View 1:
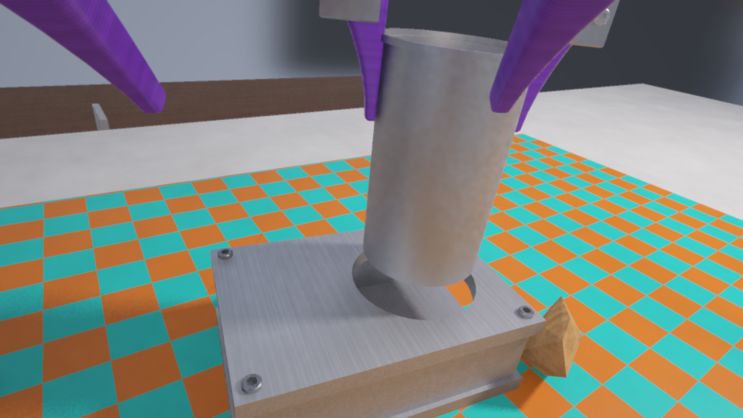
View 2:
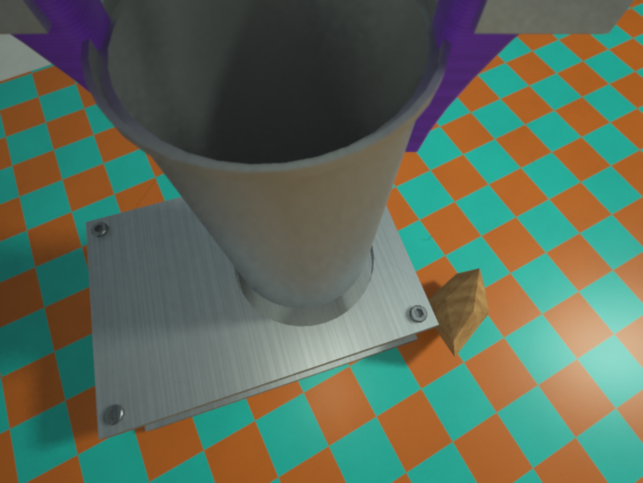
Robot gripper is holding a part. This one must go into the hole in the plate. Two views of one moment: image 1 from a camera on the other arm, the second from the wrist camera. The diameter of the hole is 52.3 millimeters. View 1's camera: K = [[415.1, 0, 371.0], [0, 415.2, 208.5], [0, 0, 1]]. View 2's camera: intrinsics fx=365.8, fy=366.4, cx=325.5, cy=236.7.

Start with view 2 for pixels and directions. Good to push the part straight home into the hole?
Yes. It's lined up and straight, so slide it straight in.
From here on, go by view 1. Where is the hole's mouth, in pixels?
(413, 275)
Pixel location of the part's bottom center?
(418, 250)
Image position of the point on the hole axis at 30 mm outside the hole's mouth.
(425, 214)
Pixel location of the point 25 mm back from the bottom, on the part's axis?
(429, 196)
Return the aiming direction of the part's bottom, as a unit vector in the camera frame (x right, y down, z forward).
[-0.11, 0.87, 0.47]
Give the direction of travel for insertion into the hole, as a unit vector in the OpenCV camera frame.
[-0.11, 0.87, 0.47]
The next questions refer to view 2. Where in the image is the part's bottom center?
(302, 242)
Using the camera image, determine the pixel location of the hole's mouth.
(304, 255)
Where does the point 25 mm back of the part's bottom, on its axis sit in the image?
(296, 206)
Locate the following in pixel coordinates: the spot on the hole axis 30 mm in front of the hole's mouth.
(298, 219)
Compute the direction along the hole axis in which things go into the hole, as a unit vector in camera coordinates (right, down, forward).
[0.00, 0.41, 0.91]
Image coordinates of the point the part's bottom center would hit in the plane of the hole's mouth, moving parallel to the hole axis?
(304, 255)
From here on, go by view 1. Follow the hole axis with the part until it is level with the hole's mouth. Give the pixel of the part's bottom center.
(413, 275)
